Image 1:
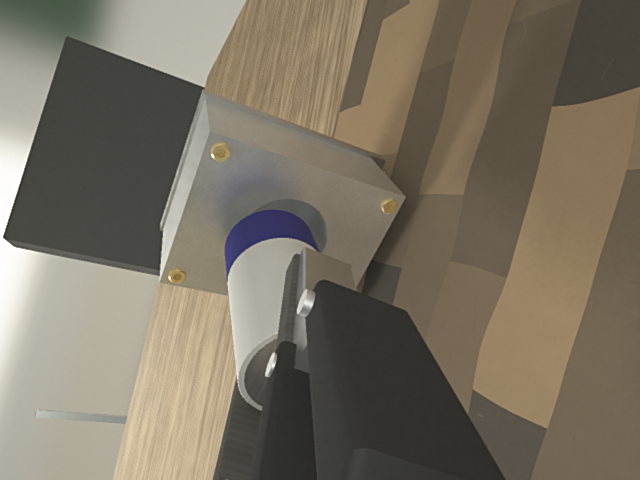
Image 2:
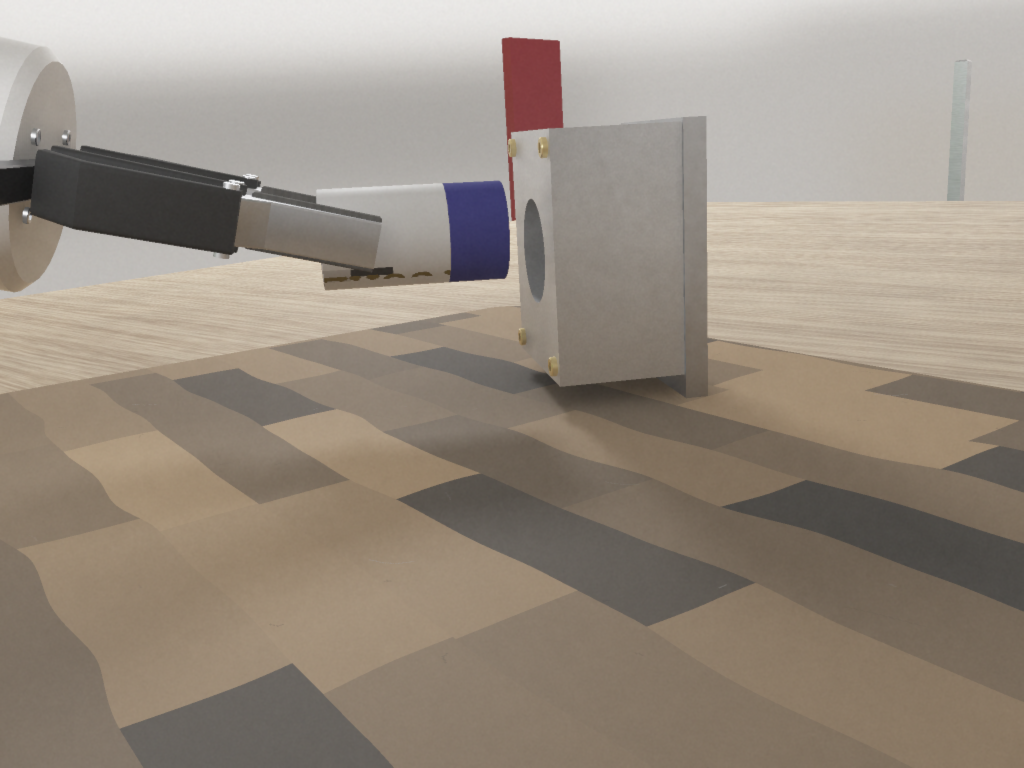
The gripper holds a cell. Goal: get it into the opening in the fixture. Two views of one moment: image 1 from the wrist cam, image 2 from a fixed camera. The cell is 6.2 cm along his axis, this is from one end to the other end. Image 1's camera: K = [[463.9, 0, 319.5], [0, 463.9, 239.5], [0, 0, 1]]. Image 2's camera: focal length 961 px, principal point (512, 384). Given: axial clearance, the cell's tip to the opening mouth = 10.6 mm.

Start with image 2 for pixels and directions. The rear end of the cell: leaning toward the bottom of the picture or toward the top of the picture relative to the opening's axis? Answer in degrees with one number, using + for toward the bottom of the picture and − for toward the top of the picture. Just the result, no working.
-1
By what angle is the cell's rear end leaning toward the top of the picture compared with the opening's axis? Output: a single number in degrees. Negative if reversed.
1
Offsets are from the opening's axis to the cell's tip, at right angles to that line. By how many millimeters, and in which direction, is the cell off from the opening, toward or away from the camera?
1 mm toward the camera
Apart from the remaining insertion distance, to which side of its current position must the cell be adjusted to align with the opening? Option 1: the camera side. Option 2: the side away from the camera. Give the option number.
2
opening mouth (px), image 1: (284, 239)
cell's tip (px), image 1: (269, 248)
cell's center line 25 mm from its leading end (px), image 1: (280, 289)
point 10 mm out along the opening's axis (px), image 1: (289, 253)
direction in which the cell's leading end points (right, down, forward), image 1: [-0.22, -0.52, 0.82]
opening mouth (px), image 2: (533, 251)
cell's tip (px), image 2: (502, 229)
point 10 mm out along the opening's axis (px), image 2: (505, 253)
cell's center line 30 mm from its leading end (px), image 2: (414, 235)
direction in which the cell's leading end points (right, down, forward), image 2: [0.98, -0.08, 0.15]
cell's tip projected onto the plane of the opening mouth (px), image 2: (532, 227)
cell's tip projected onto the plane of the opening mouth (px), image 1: (265, 234)
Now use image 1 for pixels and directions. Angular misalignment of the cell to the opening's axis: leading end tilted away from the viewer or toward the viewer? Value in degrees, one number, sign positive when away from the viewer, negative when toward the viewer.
0
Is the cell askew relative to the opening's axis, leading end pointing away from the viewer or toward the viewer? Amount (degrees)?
0°
